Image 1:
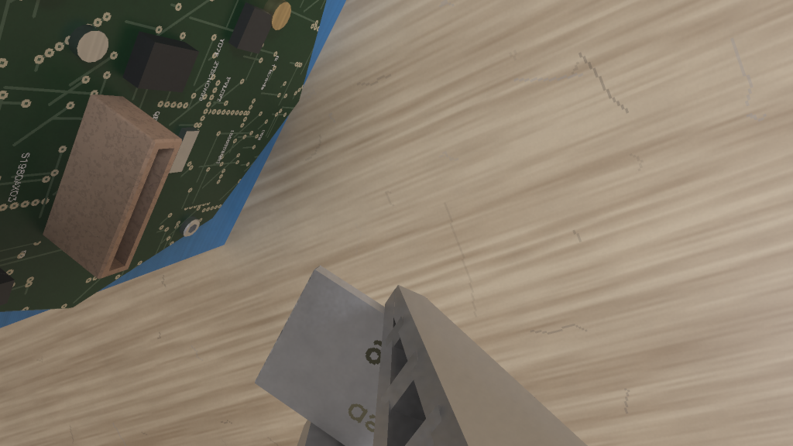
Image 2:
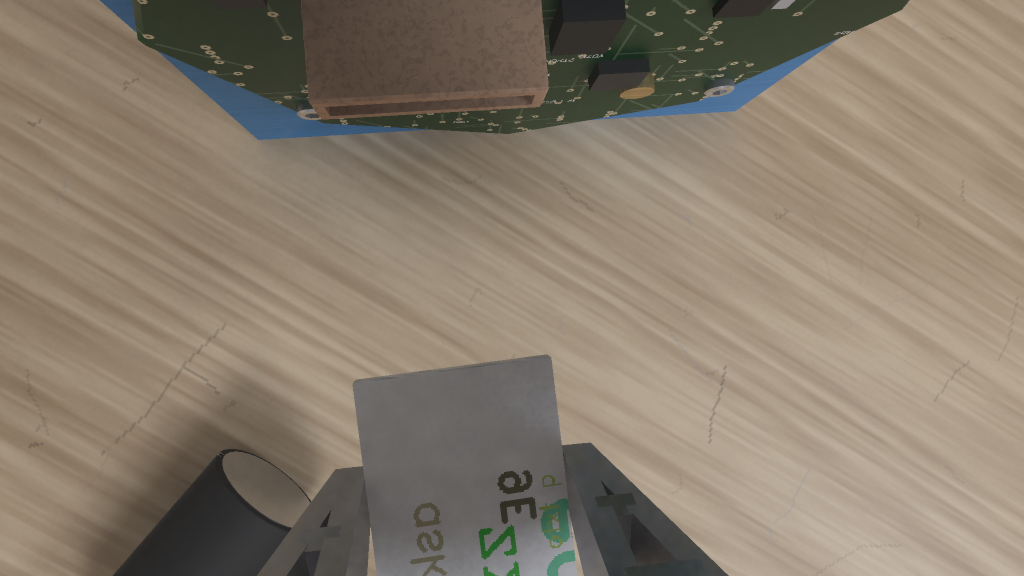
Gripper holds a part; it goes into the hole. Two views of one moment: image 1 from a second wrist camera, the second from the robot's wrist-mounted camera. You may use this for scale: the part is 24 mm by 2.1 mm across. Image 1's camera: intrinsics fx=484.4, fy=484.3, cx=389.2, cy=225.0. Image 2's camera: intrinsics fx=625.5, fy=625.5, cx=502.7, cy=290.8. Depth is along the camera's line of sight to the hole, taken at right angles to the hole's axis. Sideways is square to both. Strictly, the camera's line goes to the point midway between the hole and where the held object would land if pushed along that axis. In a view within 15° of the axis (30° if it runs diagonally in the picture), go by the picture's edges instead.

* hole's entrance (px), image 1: (140, 211)
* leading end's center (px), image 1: (285, 325)
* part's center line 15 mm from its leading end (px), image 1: (363, 378)
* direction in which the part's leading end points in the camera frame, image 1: [-0.84, -0.53, 0.11]
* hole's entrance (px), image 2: (431, 105)
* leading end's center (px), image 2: (452, 367)
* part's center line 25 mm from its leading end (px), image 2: (477, 569)
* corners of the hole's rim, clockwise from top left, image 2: (324, 106), (535, 95), (531, 104), (330, 116)
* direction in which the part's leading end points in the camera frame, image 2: [-0.12, -0.99, -0.03]
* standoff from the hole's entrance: 32 mm
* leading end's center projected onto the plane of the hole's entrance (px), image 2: (431, 103)
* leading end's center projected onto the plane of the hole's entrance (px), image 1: (137, 212)

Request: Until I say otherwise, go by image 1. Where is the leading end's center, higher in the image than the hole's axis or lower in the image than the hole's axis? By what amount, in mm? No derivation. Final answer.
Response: 0 mm

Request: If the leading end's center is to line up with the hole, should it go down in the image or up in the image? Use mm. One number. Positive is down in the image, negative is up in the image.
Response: 0

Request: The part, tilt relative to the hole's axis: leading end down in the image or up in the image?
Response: down

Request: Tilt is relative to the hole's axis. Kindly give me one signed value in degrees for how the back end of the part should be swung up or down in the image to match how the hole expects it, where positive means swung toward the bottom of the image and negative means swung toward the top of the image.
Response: +3°

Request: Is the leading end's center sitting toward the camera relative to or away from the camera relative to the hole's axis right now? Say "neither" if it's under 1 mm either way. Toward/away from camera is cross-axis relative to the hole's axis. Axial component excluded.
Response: neither

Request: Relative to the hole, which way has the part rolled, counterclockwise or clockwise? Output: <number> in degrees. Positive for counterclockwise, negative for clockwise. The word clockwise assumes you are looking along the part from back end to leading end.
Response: 0

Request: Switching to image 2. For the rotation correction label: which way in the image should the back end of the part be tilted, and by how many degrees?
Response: Left, 2°

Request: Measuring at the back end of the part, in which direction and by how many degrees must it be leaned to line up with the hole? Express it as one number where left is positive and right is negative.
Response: +2°

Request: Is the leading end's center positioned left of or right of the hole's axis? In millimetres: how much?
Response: 0 mm
